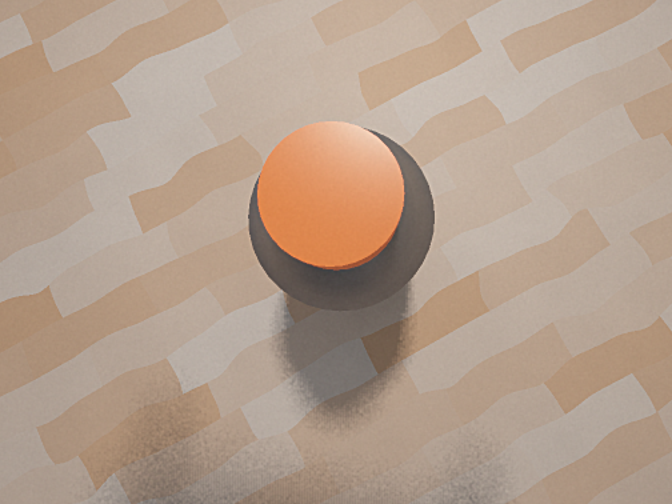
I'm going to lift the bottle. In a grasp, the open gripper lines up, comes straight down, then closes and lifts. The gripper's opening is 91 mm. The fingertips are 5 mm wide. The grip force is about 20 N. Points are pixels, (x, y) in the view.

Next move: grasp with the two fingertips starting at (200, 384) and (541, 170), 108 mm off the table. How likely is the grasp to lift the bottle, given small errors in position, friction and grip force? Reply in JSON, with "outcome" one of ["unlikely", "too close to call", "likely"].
{"outcome": "unlikely"}
